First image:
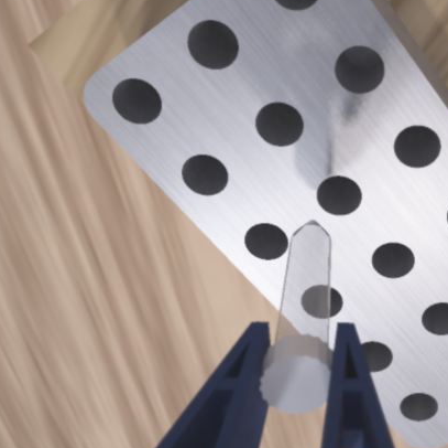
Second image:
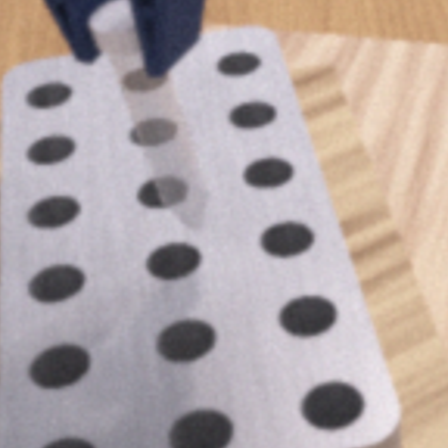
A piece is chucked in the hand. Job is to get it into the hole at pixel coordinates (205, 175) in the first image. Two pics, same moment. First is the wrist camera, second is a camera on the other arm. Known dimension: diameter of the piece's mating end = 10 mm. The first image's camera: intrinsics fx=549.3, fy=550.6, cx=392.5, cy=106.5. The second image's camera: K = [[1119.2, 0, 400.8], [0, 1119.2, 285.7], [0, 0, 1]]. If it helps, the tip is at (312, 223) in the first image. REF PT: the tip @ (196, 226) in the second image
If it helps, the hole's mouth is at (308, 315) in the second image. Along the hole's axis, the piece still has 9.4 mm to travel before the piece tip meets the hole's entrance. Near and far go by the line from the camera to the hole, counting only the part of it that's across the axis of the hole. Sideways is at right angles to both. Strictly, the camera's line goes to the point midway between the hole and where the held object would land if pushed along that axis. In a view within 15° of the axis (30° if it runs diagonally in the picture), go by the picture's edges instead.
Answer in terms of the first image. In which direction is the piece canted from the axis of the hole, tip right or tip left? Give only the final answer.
Left

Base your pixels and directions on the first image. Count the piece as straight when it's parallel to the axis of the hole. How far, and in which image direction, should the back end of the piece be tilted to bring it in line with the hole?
4° to the left

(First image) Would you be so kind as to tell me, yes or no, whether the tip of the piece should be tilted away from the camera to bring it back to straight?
No

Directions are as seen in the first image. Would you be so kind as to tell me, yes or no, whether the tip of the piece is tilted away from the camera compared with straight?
Yes
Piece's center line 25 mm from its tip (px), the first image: (307, 284)
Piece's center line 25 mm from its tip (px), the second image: (163, 133)
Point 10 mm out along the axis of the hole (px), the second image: (303, 280)
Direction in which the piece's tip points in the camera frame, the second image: [0.14, 0.72, 0.69]
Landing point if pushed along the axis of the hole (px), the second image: (203, 259)
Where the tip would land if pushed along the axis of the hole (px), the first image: (317, 204)
